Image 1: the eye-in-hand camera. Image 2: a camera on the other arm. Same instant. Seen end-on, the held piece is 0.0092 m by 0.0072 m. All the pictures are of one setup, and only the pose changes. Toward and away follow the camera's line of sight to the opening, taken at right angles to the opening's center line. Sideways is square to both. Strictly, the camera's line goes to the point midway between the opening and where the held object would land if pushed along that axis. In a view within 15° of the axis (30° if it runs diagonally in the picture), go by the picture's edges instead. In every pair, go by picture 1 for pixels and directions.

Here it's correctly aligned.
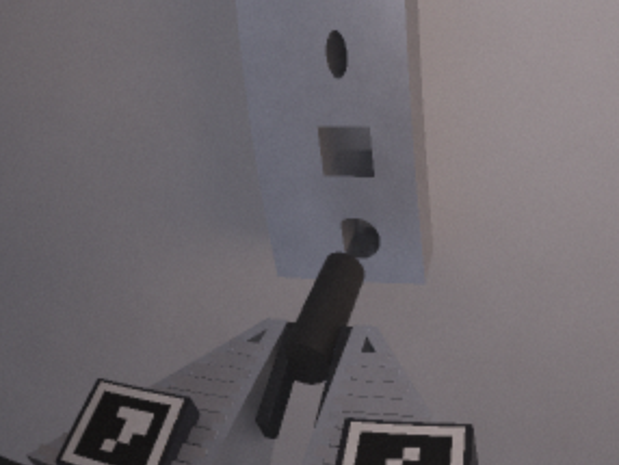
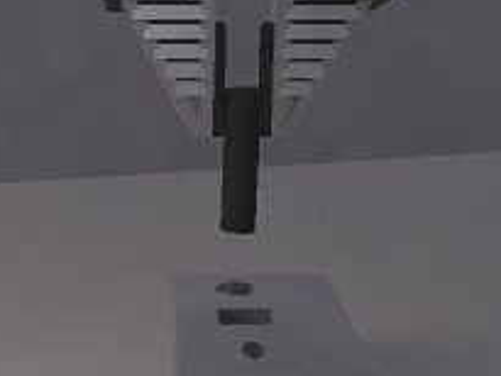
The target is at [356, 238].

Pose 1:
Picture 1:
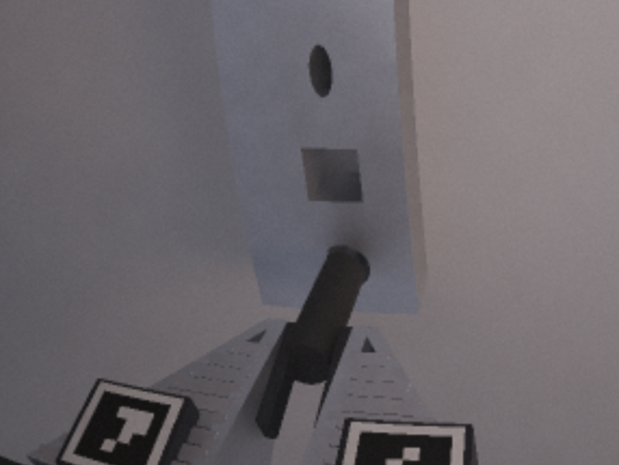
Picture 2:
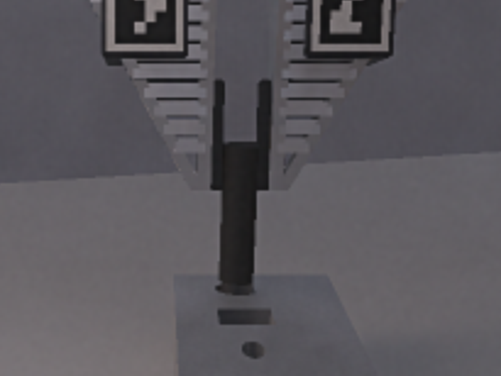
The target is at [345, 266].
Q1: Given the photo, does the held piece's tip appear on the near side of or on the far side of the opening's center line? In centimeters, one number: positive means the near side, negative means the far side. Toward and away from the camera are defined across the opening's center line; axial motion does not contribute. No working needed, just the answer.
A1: 0.03

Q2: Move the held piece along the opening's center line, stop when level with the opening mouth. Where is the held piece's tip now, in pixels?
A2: [345, 265]

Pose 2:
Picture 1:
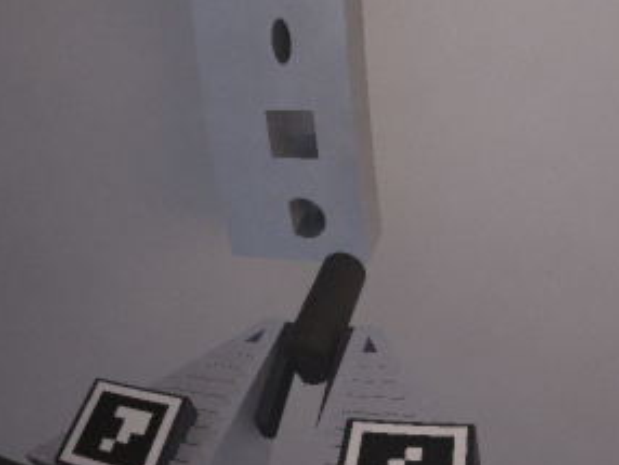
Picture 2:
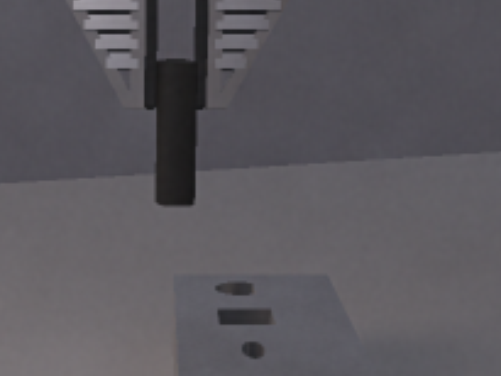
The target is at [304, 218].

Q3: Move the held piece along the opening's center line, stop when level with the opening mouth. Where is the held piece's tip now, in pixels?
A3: [363, 226]

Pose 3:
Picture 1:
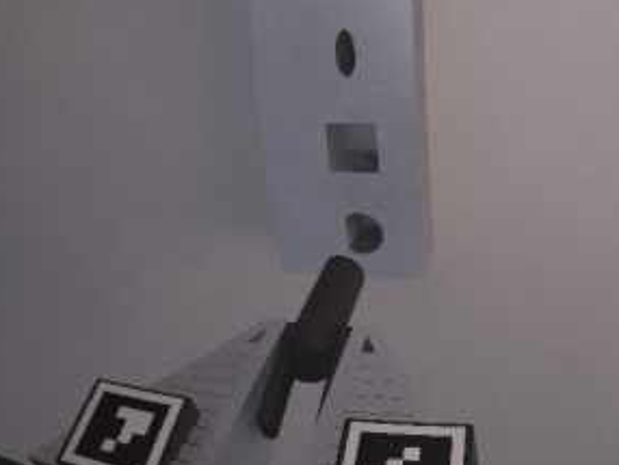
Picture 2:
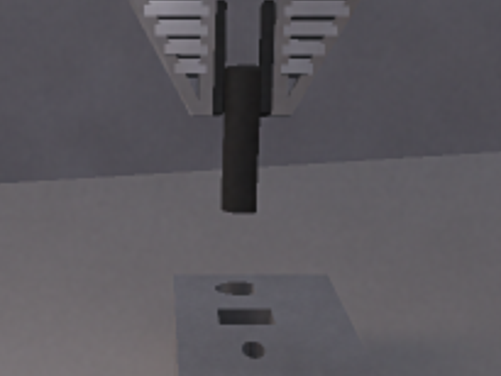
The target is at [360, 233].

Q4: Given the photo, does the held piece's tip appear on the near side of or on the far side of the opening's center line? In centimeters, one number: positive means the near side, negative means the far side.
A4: -0.03

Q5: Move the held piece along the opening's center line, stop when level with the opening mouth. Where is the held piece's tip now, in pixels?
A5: [361, 235]
